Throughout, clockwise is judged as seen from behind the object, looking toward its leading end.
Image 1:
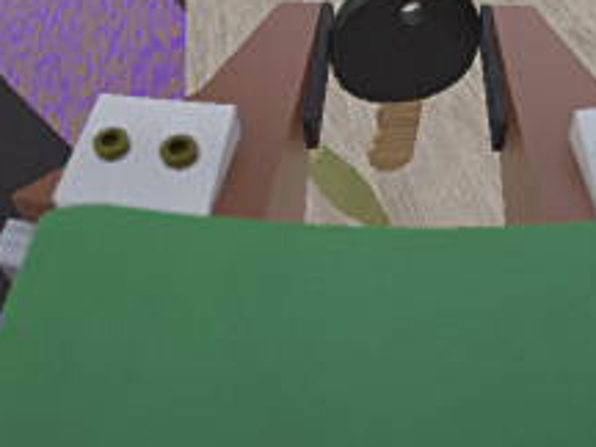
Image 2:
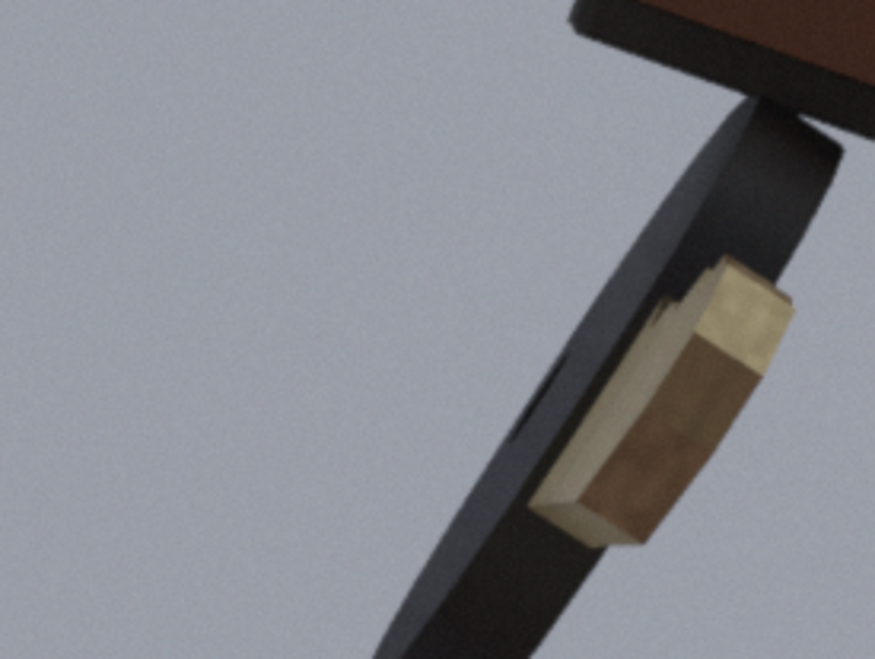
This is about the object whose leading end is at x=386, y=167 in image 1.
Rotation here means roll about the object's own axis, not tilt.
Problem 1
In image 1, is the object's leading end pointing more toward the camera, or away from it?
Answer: away

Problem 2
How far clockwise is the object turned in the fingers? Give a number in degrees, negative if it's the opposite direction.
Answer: -13.7
